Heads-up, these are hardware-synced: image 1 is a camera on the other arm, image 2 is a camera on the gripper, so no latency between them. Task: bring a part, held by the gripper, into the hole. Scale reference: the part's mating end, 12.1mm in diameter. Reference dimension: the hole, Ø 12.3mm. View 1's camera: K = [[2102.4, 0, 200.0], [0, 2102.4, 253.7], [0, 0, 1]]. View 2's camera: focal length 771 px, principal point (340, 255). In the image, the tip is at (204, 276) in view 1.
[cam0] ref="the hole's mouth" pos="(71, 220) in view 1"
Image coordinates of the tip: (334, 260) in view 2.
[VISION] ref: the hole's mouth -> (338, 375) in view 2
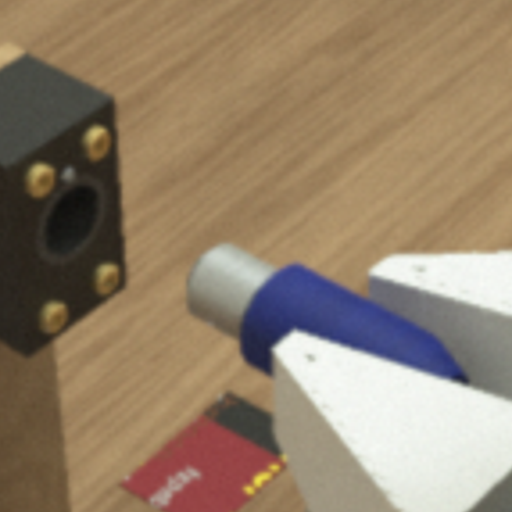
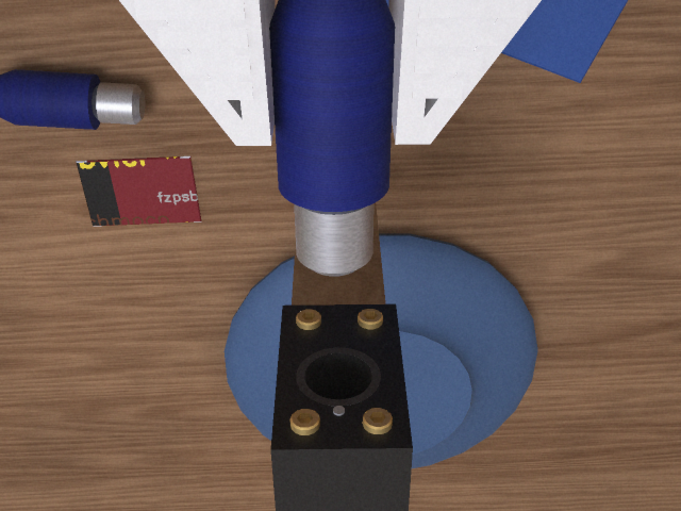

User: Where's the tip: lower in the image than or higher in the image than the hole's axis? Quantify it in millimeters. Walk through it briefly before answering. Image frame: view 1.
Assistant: Tip at (204, 276), hole at (71, 220)
Gap along the axis ≈ 27.4 mm
Pushed straight in, it lands at (72, 203)
Its miss has a component of 15.0 px up in the image
Scale that way ≈ 6.41 px/mm
Offset = 15.0 / 6.41 = 2.3 mm
Final answer: 2.3 mm higher
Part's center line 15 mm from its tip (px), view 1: (281, 318)
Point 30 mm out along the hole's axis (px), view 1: (215, 300)
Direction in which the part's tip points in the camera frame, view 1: [-0.75, -0.40, 0.53]
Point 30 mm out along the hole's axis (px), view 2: (337, 236)
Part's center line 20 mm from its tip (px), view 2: (333, 146)
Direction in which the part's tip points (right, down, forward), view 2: [0.00, 0.83, 0.56]
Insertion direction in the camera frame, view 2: [0.00, 0.83, 0.56]
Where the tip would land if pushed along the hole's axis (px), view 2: (335, 387)
